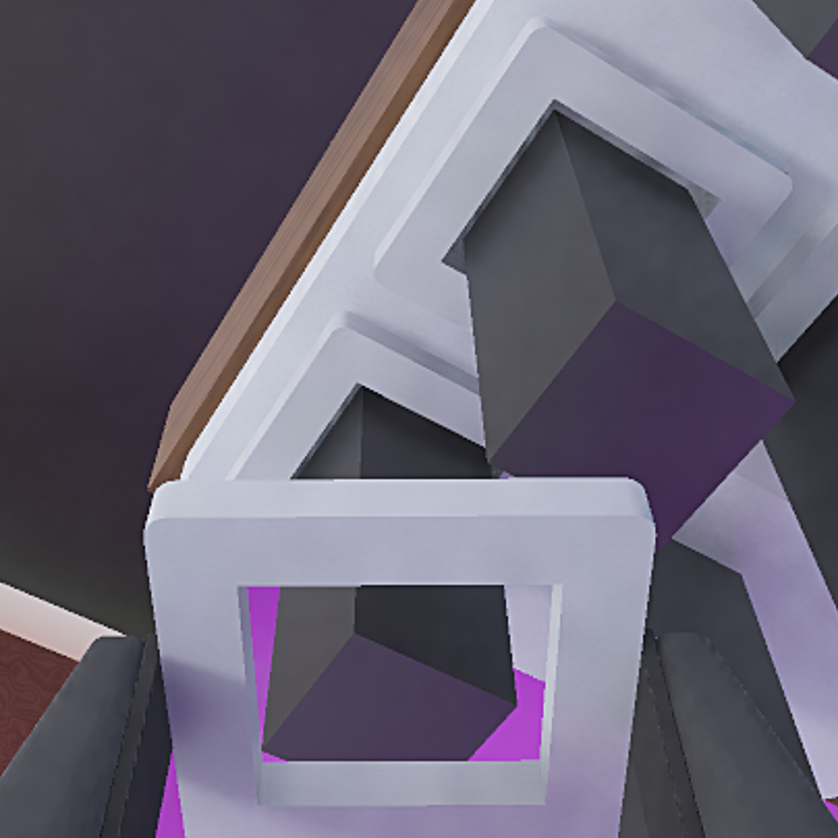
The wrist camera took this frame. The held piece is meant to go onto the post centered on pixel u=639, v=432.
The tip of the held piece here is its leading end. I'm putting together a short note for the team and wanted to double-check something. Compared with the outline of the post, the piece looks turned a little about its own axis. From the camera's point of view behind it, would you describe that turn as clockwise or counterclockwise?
Counterclockwise

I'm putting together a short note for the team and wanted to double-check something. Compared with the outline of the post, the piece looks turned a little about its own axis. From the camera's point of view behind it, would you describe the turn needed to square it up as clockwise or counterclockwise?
Clockwise

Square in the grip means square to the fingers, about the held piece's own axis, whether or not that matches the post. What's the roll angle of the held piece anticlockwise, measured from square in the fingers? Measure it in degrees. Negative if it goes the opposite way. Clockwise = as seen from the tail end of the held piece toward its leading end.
0

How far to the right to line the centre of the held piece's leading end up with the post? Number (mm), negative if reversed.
28.5

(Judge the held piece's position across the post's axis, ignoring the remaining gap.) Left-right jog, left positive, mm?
-28.5 mm

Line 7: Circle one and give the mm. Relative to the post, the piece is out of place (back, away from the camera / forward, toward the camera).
Back, away from the camera, 7.8 mm

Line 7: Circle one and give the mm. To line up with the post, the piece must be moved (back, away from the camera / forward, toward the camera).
Forward, toward the camera, 7.8 mm

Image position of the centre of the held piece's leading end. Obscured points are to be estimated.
(400, 659)

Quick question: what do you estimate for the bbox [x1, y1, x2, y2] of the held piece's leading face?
[151, 475, 647, 811]

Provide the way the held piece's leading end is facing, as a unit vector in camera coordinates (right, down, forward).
[0.00, -0.51, 0.86]

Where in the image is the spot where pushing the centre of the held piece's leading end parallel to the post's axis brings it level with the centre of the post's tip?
(399, 519)
